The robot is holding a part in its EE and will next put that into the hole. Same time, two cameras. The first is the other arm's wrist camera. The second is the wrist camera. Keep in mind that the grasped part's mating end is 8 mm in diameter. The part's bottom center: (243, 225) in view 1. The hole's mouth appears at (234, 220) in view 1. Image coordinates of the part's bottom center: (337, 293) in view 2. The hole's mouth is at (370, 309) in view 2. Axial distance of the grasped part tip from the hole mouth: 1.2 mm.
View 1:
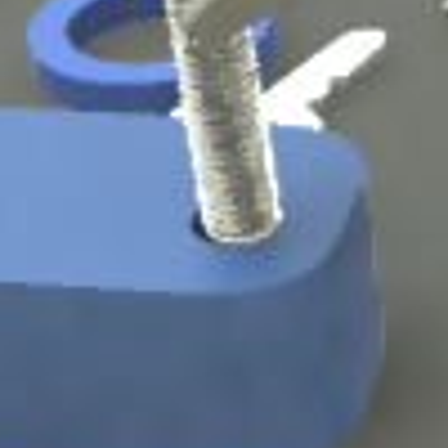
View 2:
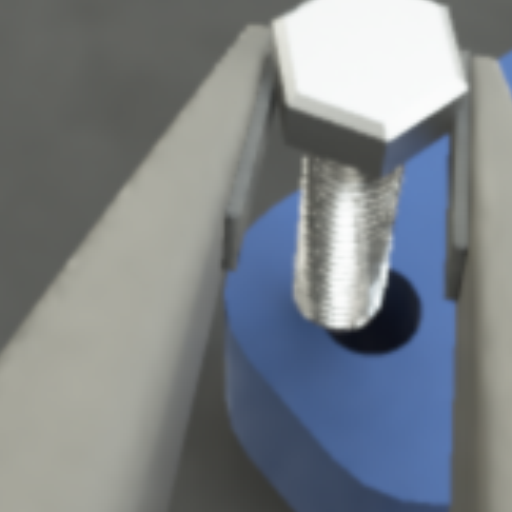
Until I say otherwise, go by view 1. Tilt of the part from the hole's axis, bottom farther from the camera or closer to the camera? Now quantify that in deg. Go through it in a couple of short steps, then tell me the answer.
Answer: If it were straight, the part would be seen about 58° from end-on
It's seen about 58° from end-on
Its back end leans 58 - 58 = 0°
=> 0°

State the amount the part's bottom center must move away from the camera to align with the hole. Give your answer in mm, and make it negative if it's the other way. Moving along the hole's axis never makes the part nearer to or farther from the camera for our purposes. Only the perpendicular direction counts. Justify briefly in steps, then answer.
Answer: View 1: bottom at (243, 225), hole at (234, 220)
View 2: bottom at (337, 293), hole at (370, 309)
Let g be the gap along the axis, d the offset away from view 1's camera, and s the offset to the right in view 1
s ≈ 0.8 mm
In view 1 it looks -0.6 mm out along the axis: 0.85 g + 0.53 d = -0.6
In view 2 it looks -3.2 mm across the axis (right is positive): 0.93 d - 0.36 s = -3.2
Solving: g = 1.2 mm, d = -3.1 mm
=> 3.1

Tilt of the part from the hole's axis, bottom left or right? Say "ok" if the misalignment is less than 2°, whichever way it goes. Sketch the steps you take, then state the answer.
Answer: Bottom at (243, 225)
10 mm back along its center line: (229, 142)
If it were straight, that would be at (229, 142)
The difference has a component of 0.0 px right
At about 9.87 px/mm, that's 0.0 / 9.87 = 0.0 mm
Its back end leans asin(0.0 / 10) = 0° that way
=> ok

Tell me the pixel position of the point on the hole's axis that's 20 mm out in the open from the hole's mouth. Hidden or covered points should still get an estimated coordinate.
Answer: (205, 51)

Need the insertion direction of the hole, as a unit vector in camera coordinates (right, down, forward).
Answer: [0.01, 0.73, 0.68]

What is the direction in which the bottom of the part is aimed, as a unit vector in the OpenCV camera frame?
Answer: [0.01, 0.73, 0.68]

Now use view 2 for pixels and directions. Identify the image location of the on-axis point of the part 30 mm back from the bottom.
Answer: (362, 102)

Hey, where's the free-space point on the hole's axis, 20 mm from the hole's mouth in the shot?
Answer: (391, 194)

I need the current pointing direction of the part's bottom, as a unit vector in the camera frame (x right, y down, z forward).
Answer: [-0.12, 0.58, 0.81]

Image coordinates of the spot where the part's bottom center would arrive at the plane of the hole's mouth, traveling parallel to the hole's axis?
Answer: (336, 299)

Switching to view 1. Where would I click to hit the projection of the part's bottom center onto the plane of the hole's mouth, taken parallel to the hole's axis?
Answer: (245, 235)

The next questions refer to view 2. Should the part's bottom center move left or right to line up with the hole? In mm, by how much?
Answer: right, 3.2 mm

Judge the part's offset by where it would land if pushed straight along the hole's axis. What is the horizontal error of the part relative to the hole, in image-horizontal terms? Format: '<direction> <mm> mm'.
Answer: left 3.2 mm
